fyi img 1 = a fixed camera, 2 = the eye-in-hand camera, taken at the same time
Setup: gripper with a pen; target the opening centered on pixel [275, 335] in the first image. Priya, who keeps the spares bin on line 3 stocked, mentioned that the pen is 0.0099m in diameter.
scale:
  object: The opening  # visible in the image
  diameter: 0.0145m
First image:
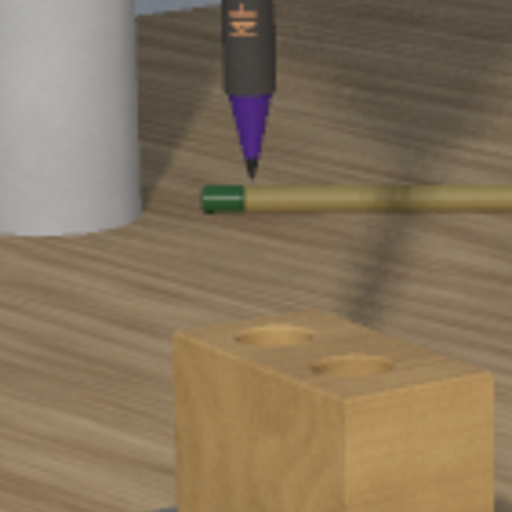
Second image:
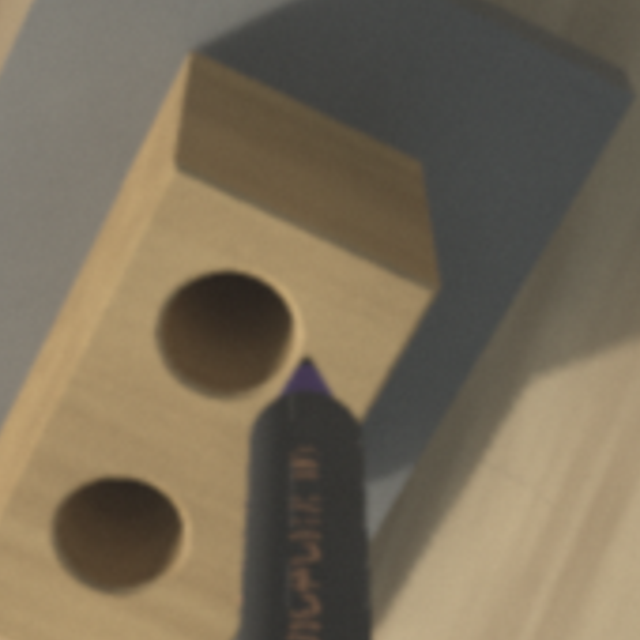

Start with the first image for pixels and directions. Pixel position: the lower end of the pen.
(252, 178)
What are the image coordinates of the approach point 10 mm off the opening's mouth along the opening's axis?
(274, 284)
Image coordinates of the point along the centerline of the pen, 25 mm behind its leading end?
(249, 49)
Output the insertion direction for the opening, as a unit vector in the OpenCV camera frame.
[-0.01, 0.98, 0.20]
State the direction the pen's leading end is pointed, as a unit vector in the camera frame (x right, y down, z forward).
[-0.01, 0.98, 0.20]
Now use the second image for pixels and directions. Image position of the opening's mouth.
(228, 334)
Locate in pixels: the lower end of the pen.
(306, 360)
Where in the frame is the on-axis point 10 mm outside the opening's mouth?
(225, 373)
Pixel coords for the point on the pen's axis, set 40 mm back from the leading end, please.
(305, 577)
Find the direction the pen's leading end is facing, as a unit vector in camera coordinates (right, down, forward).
[0.00, -0.45, 0.90]
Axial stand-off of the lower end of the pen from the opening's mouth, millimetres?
27.9 mm
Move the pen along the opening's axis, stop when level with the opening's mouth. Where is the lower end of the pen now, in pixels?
(305, 250)
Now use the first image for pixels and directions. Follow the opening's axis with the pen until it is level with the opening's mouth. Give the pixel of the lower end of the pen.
(255, 320)
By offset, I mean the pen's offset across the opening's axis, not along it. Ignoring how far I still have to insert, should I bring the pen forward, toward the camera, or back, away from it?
I should bring it forward.
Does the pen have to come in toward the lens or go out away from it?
in
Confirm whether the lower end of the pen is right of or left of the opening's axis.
Left
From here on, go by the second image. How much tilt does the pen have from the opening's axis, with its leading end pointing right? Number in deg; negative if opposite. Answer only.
0.3
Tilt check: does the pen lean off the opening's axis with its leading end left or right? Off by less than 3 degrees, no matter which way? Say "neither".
neither
